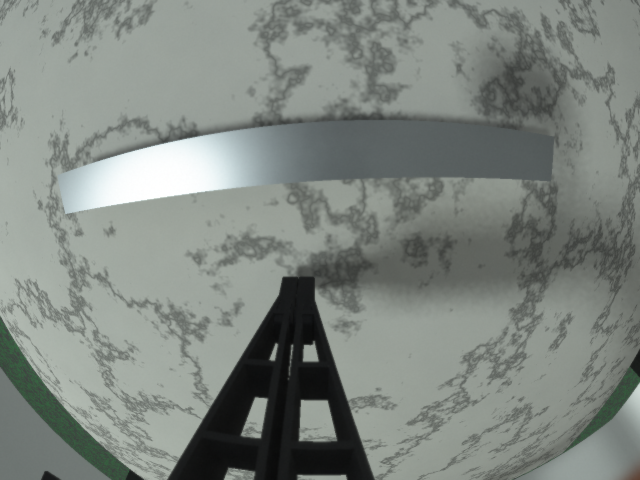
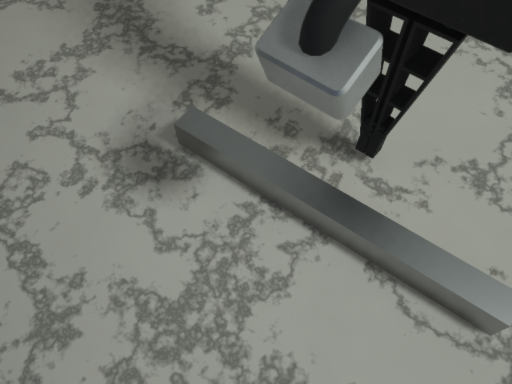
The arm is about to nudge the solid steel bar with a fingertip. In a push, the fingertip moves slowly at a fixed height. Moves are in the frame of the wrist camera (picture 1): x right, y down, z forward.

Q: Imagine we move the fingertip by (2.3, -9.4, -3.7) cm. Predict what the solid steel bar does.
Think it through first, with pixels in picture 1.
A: The push goes from (299, 287) to (355, 50).
In picture 1, it goes mostly up.
The center of mass is at (284, 152).
The push's line passes right of the center of mass.
Pushing up, right of the center of mass, turns it counterclockwise.
Answer: It slides, and turns counterclockwise by about 20° (seen from above).
